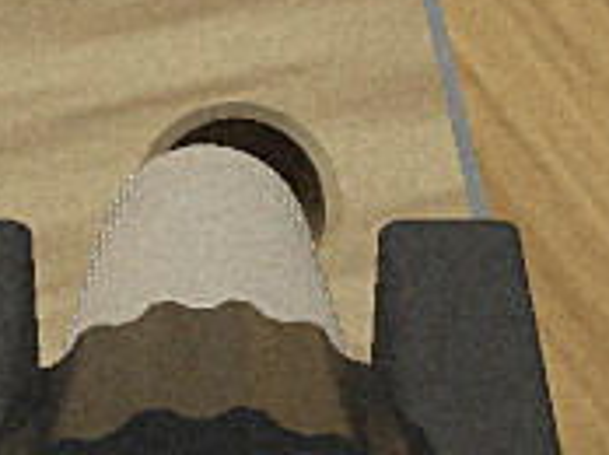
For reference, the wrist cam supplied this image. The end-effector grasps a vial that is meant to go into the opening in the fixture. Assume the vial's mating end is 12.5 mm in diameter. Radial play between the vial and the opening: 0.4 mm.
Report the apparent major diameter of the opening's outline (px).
187
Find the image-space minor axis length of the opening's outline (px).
179
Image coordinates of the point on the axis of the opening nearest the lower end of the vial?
(244, 288)
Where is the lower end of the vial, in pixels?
(205, 252)
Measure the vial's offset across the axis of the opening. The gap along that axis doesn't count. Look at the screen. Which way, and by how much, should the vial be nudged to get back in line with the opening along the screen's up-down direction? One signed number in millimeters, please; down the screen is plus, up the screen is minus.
+2 mm
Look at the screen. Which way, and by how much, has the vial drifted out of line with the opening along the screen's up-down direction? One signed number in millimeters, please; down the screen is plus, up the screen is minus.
-2 mm
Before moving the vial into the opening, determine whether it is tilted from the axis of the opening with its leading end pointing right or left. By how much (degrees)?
0 deg
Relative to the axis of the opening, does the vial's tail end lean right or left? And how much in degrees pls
0 deg
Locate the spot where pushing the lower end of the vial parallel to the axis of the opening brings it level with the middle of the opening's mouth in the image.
(205, 184)
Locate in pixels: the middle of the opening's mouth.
(236, 212)
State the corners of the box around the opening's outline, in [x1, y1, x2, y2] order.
[146, 119, 326, 306]
